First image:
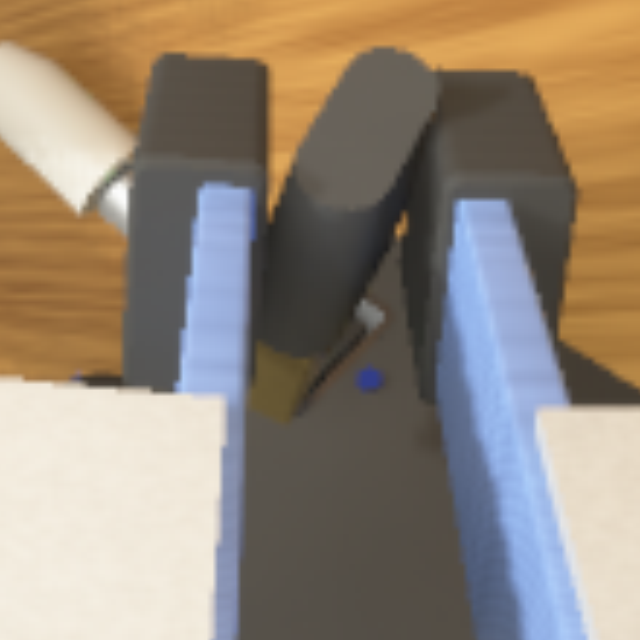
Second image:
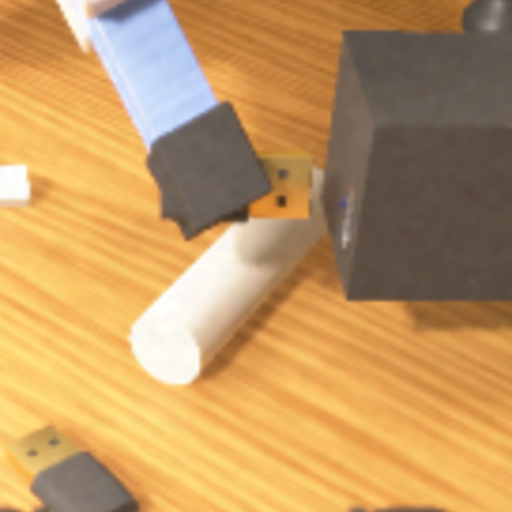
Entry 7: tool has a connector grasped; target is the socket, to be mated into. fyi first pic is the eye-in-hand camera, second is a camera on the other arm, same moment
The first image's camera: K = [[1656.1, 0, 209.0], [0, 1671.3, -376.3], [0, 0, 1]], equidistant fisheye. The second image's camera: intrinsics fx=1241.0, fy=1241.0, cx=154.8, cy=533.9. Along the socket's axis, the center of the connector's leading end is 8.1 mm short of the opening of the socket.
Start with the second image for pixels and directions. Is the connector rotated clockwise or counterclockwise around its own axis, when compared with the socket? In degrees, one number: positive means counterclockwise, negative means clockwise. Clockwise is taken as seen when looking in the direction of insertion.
14
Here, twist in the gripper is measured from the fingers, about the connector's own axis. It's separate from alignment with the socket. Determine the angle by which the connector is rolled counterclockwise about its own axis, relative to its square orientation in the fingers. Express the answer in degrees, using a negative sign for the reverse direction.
-23
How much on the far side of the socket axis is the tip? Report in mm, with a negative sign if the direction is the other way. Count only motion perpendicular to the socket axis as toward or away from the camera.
-1.9
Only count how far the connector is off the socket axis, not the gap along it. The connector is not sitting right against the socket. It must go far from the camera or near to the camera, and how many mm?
Far from the camera, by 1.9 mm.
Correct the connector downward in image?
Yes
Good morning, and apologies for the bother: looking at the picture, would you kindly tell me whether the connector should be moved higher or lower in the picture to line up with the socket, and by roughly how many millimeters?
Lower, by 6.3 mm
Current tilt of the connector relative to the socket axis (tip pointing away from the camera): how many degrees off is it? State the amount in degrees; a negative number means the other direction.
-4
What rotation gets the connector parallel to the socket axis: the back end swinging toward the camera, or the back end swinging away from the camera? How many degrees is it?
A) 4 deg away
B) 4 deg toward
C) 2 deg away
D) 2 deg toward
B
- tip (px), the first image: (294, 356)
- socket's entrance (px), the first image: (318, 345)
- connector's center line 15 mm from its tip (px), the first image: (328, 250)
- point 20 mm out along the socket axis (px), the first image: (344, 204)
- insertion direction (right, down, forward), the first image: [-0.05, 0.83, 0.55]
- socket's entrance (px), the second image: (348, 217)
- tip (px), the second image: (310, 185)
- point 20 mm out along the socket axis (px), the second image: (248, 218)
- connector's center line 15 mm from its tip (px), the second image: (234, 184)
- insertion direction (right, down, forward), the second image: [1.00, -0.01, 0.04]
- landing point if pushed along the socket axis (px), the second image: (351, 184)
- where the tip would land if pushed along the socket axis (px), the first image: (285, 406)
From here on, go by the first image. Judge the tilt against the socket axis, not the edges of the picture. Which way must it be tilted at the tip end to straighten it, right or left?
right
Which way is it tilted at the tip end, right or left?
left
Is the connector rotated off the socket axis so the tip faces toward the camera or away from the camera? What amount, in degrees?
1 deg away
